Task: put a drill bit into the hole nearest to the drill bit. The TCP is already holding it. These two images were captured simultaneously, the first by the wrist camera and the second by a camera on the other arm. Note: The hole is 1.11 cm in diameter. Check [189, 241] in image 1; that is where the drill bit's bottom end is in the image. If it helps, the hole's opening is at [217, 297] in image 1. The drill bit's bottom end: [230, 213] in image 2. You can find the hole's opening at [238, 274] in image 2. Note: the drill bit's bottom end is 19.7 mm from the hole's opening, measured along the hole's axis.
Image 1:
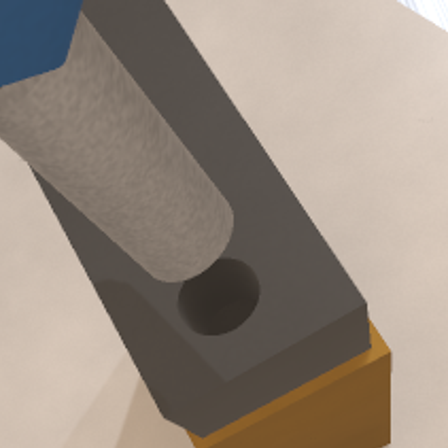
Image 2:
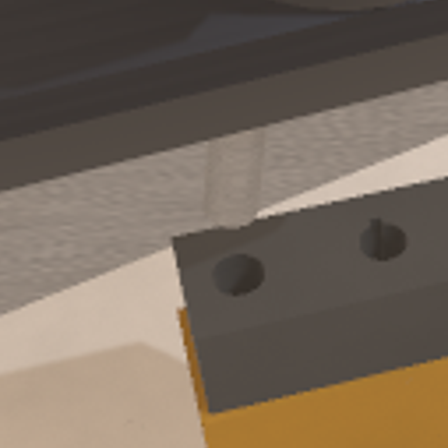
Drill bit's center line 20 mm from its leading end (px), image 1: [104, 149]
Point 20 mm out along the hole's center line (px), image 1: [181, 248]
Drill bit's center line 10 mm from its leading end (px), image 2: [233, 173]
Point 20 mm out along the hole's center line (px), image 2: [227, 208]
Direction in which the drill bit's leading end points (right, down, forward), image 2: [-0.15, 0.78, 0.60]
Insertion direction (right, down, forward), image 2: [0.01, 0.70, 0.71]
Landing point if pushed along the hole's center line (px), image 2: [240, 278]
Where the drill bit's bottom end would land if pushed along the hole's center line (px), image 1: [223, 291]
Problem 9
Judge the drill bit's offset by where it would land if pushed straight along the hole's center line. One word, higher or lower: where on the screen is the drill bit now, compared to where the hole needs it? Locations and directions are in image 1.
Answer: higher
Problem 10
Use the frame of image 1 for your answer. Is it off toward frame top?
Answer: Yes
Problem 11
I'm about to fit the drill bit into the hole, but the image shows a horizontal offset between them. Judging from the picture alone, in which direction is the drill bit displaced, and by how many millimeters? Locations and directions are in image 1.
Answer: Right, 0.8 mm.
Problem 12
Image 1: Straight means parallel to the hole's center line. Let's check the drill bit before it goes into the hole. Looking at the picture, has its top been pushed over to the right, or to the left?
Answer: Left
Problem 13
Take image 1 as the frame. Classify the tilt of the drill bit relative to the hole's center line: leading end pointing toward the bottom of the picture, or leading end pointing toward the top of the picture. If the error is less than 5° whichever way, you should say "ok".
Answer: Down
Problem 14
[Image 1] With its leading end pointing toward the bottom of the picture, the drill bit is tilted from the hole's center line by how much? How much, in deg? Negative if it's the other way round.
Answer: 8
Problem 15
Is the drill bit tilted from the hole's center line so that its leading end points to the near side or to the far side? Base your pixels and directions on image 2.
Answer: Near side
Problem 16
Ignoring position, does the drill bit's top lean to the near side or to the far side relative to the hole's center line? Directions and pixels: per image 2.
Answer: Far side
